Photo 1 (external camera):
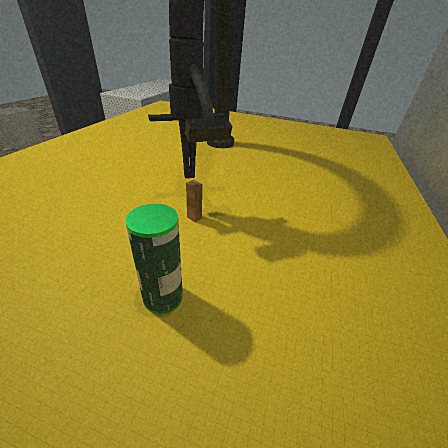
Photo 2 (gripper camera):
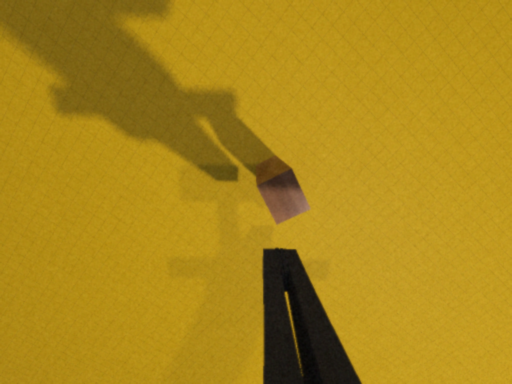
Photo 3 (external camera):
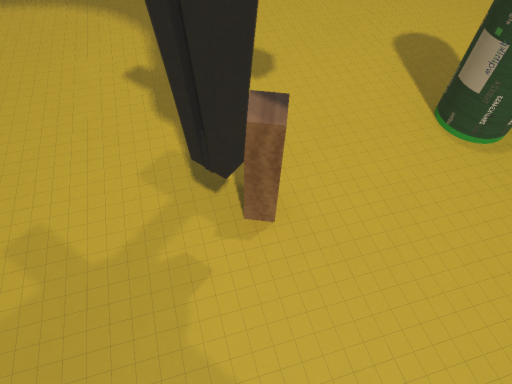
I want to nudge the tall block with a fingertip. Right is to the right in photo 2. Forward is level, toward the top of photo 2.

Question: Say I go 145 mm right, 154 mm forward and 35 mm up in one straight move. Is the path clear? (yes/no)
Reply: yes
